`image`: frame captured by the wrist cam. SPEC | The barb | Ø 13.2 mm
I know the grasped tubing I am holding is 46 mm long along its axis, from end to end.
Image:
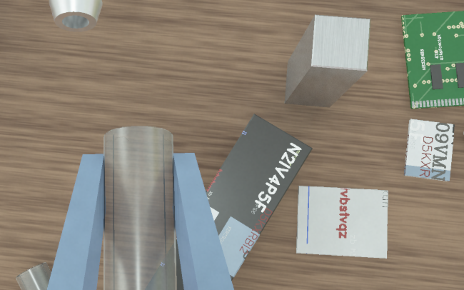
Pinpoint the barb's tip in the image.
[75, 22]
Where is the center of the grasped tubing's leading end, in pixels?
[138, 136]
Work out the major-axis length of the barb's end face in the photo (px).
42 px
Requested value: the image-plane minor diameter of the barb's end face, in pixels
20 px
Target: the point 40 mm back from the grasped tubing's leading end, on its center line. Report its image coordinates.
[140, 287]
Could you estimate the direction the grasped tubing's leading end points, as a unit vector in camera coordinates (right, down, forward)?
[-0.01, -0.98, 0.20]
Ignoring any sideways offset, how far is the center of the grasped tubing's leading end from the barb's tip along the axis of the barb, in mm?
23.8 mm
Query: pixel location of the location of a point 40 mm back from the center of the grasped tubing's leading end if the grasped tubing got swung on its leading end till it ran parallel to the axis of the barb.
[140, 287]
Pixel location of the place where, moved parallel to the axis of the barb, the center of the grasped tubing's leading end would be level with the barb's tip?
[137, 53]
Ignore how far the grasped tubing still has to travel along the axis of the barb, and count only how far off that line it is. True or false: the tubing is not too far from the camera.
False
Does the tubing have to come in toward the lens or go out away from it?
in
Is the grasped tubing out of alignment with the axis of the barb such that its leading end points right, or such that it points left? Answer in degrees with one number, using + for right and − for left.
0.0
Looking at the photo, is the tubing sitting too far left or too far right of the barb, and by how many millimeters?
Too far right, 16.0 mm
